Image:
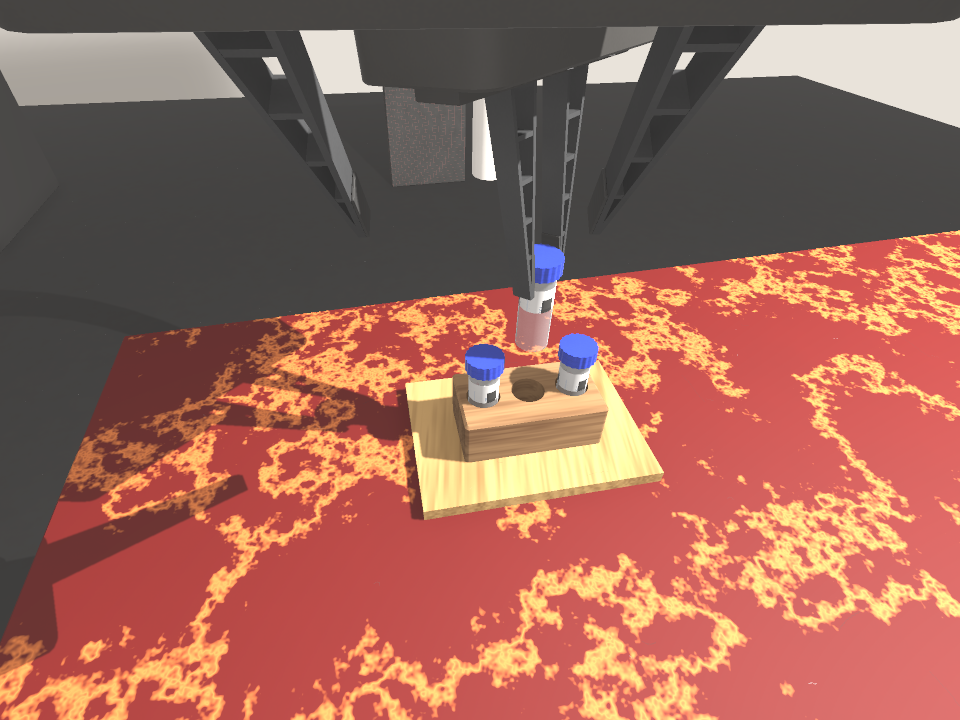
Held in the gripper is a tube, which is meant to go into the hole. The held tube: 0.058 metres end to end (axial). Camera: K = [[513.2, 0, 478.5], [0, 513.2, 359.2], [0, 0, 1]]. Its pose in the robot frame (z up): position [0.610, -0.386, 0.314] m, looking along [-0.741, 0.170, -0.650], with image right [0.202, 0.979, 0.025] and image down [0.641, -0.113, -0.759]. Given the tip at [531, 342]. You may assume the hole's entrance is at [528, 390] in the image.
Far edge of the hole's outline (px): [529, 378]
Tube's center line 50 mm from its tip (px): [540, 269]
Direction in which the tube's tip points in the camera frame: [-0.02, 0.73, 0.69]
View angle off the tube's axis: 49°
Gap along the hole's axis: 40 mm
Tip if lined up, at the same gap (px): [533, 340]
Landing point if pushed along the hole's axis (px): [525, 391]

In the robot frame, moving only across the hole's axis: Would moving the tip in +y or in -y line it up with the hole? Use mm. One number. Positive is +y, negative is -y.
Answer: 2

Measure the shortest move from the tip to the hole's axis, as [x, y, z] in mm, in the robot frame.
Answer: [-0.9, 1.9, 0.0]

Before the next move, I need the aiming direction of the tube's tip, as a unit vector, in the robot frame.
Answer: [-0.05, 0.01, -1.00]

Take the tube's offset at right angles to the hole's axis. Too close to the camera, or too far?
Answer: Too close.

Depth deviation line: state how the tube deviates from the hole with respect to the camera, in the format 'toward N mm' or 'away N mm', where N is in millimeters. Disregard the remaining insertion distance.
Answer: toward 1 mm

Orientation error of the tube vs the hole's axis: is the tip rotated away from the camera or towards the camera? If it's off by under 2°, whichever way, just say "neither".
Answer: Away
